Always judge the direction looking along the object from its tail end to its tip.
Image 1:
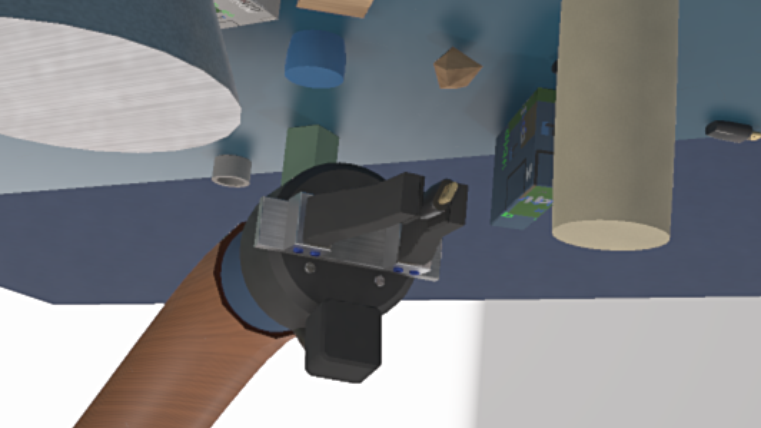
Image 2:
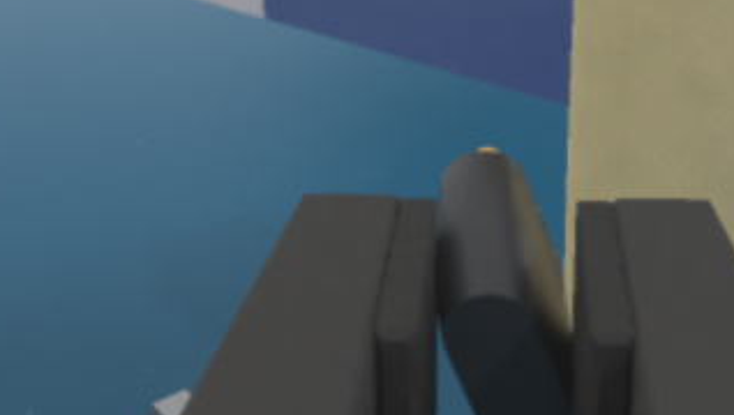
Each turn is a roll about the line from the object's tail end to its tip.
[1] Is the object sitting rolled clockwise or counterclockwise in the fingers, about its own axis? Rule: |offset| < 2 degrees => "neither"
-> counterclockwise

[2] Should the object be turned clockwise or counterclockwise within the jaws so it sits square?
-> clockwise

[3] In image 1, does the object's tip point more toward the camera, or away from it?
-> toward
